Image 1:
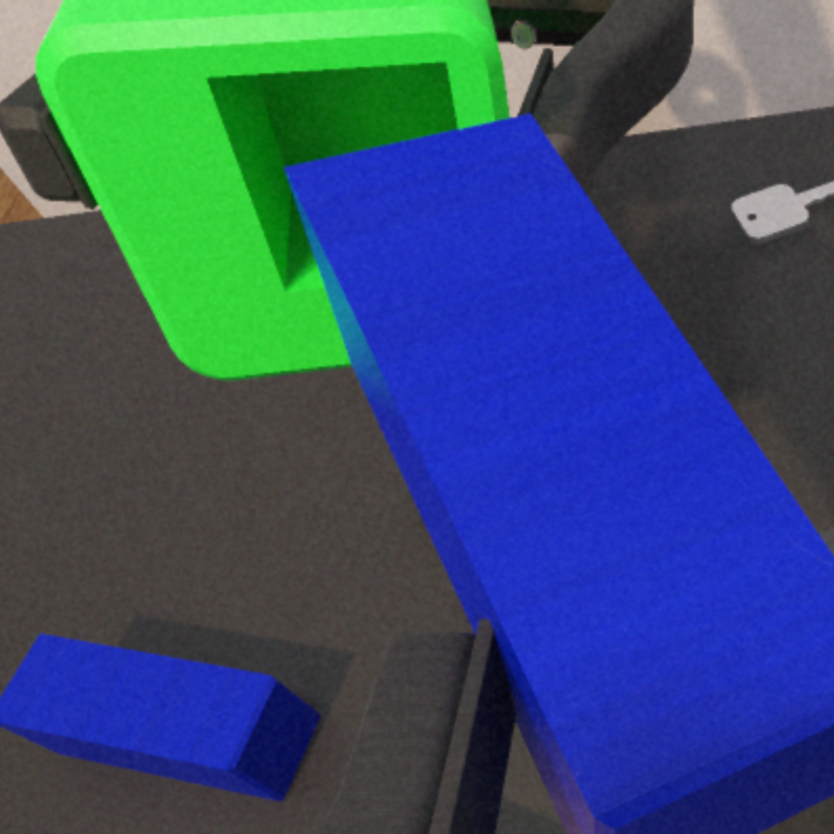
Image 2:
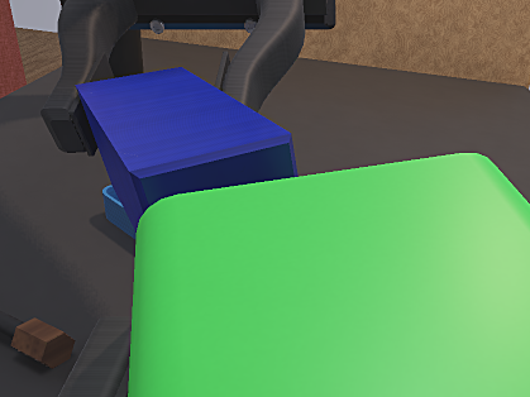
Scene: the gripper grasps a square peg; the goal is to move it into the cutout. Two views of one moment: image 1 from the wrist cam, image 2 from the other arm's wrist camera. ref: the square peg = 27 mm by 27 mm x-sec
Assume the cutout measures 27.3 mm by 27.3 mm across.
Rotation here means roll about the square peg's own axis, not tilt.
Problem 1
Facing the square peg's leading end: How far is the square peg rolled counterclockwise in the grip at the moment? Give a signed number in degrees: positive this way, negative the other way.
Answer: 5

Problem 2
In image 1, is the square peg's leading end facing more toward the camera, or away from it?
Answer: Away

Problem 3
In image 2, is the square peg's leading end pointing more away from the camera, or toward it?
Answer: Toward
